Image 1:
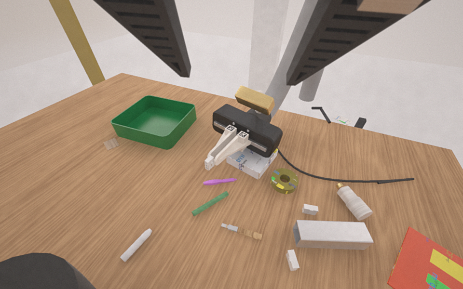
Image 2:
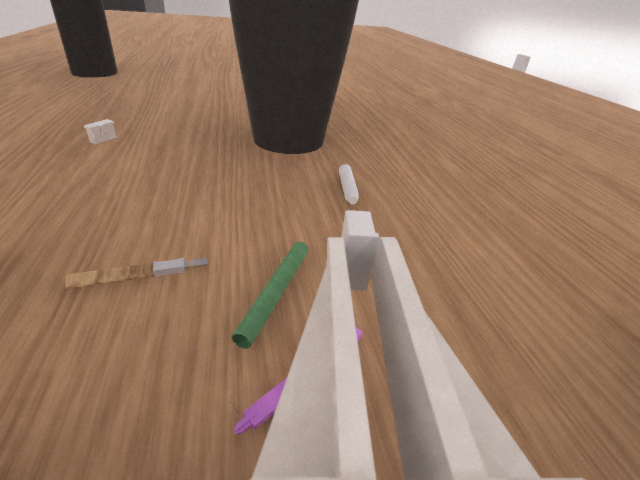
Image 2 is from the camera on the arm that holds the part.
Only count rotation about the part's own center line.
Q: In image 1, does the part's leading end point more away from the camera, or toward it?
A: Toward
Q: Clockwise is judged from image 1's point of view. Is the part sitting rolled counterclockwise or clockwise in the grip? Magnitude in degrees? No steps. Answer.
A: Counterclockwise, 4°
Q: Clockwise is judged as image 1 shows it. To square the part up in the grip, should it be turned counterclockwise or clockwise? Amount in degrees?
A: Clockwise, 4°
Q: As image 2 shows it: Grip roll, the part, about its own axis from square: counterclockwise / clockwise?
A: Clockwise
